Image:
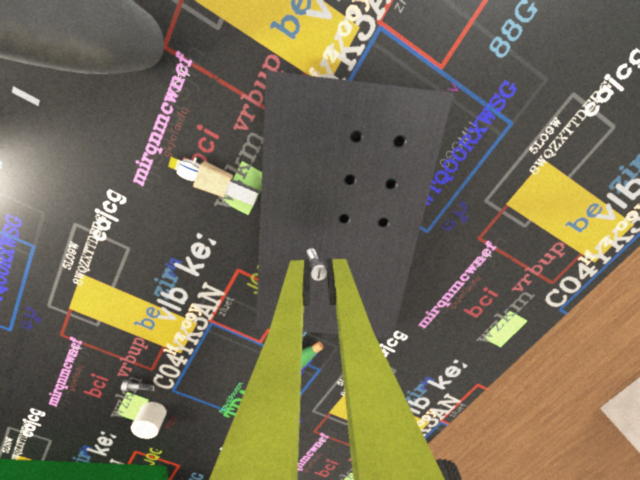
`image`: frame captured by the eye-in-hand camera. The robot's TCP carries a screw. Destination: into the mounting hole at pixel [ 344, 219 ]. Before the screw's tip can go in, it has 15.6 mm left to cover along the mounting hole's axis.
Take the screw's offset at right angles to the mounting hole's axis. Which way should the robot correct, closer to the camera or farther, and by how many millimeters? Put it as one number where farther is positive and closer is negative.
-8 mm
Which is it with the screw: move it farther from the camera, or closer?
Move it closer to the camera, 8 mm.
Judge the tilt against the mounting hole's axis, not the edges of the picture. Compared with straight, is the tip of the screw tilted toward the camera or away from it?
The tip is tilted 3.0° toward the camera.
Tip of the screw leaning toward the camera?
Yes
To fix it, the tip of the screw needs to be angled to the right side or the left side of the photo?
It needs to be angled to the right side.
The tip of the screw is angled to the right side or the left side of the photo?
It is angled to the left side.
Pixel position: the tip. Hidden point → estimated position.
(311, 251)
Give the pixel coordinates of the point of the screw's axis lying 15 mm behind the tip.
(317, 267)
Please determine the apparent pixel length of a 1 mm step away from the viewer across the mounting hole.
1.8
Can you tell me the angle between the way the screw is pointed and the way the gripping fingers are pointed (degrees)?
10.1°
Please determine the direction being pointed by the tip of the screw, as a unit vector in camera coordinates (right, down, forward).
[-0.19, -0.44, 0.88]
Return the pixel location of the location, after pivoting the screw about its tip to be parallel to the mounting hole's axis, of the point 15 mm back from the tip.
(311, 267)
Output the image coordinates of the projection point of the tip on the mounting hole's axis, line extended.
(347, 231)
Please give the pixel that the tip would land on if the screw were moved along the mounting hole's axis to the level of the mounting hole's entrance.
(311, 238)
